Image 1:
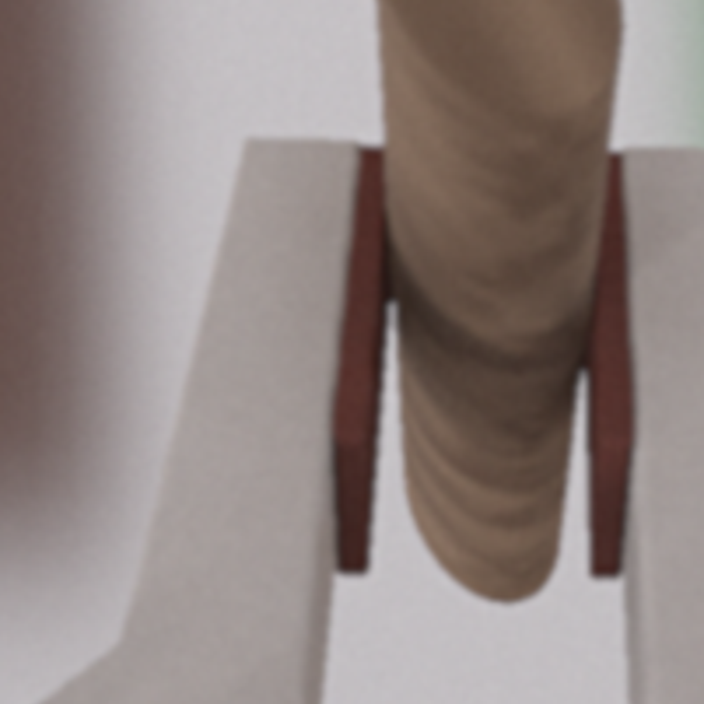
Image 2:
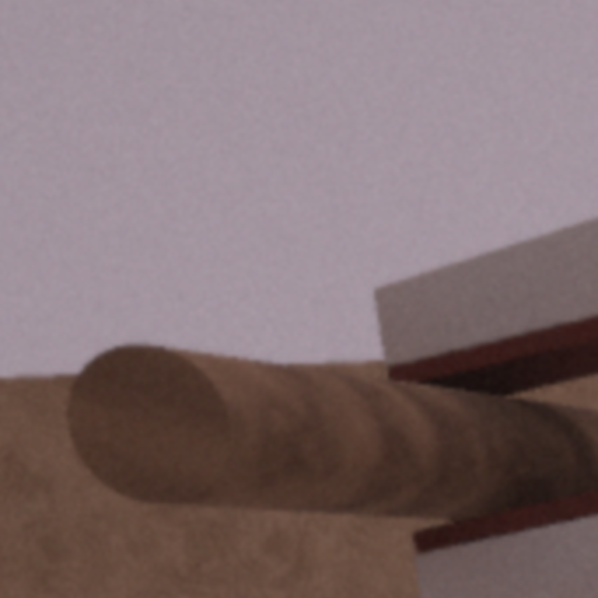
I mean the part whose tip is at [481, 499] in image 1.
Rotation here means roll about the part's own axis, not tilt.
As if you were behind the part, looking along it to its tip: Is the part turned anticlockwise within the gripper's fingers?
yes
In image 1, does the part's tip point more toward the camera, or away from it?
away
